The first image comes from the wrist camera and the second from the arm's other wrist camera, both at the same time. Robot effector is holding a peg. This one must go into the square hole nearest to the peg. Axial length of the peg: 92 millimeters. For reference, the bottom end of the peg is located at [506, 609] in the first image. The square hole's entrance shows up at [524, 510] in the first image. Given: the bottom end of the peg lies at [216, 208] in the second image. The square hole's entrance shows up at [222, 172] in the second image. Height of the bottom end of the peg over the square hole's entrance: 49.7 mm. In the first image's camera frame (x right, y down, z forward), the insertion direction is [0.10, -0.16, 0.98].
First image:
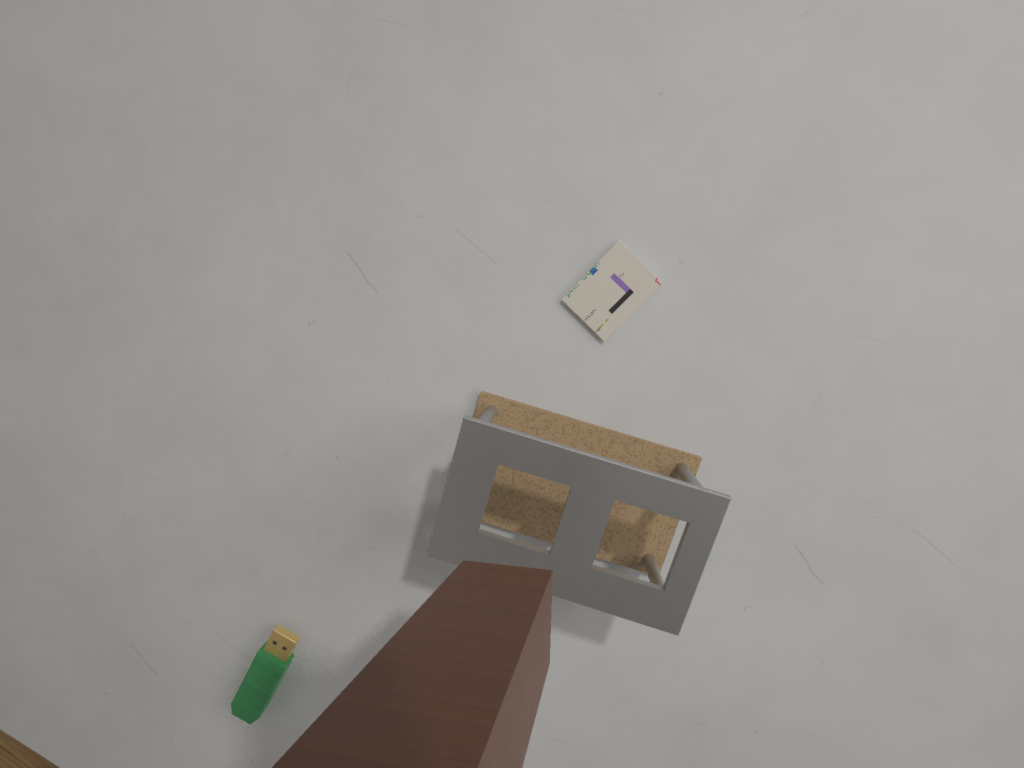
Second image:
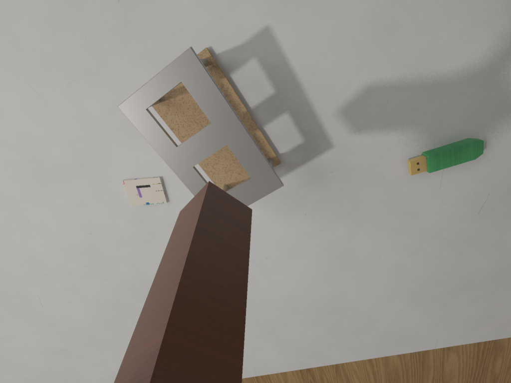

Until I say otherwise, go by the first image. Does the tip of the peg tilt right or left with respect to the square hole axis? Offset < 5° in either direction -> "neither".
right

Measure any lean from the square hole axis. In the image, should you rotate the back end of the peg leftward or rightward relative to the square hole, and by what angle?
Rightward, 8°

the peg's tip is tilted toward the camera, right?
no

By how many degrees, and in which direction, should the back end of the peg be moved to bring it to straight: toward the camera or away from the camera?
8°, away from the camera

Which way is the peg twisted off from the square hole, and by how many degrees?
Counterclockwise, 15°

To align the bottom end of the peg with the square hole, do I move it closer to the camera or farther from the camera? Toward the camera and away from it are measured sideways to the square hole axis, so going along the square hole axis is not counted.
closer

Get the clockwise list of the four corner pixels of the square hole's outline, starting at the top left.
[498, 464], [571, 486], [549, 555], [478, 532]

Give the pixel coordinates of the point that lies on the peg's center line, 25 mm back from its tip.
[479, 660]

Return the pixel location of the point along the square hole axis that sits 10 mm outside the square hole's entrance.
[521, 522]

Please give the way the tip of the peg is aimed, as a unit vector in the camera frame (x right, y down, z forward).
[0.21, 0.01, 0.98]

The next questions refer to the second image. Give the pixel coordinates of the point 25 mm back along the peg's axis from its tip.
[205, 254]

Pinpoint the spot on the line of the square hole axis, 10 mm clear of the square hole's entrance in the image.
[220, 179]

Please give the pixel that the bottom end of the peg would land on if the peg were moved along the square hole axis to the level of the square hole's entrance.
[228, 167]

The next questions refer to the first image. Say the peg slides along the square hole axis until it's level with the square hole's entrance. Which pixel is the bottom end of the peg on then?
[522, 524]

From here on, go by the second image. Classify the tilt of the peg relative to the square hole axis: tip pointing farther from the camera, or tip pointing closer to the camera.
closer

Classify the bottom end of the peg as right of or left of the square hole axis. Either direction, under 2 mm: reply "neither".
right

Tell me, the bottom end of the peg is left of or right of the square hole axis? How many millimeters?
2.6 mm right
